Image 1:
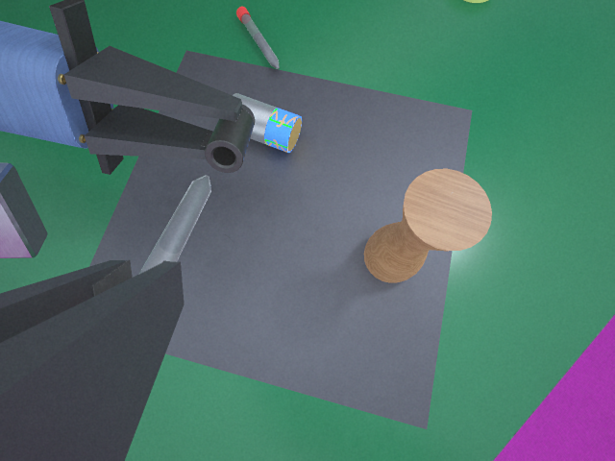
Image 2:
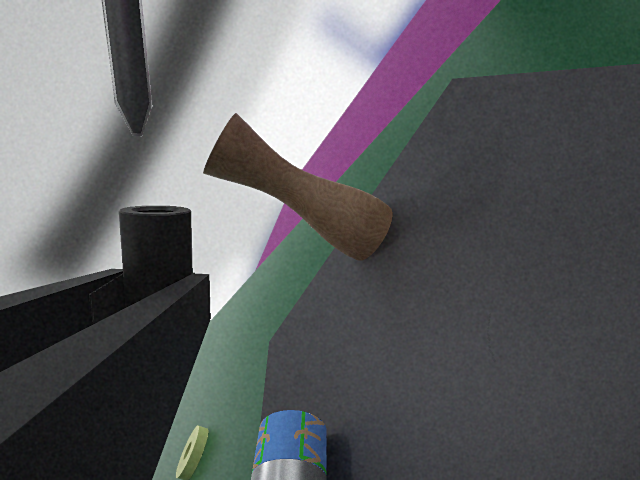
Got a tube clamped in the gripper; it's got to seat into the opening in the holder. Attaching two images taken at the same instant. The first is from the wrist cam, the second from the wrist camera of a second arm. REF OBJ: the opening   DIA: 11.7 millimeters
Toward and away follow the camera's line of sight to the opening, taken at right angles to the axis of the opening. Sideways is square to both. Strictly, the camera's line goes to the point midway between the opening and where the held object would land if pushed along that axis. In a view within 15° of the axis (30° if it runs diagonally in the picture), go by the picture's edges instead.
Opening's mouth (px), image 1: (223, 157)
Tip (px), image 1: (206, 177)
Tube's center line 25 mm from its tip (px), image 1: (188, 211)
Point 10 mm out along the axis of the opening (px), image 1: (219, 168)
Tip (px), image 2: (137, 136)
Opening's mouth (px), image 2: (156, 209)
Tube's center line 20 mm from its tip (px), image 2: (128, 59)
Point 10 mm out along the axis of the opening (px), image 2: (154, 176)
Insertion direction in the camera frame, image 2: [-0.06, 0.97, 0.22]
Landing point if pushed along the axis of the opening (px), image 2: (141, 210)
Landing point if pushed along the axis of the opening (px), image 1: (217, 152)
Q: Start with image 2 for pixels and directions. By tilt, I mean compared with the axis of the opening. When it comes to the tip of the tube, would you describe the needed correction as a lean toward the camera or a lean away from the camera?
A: Toward
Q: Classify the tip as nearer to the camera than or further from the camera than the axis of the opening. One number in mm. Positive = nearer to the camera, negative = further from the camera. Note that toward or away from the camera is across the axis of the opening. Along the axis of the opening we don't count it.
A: 2
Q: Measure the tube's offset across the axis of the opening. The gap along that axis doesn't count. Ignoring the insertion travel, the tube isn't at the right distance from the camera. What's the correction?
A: Move it farther from the camera.
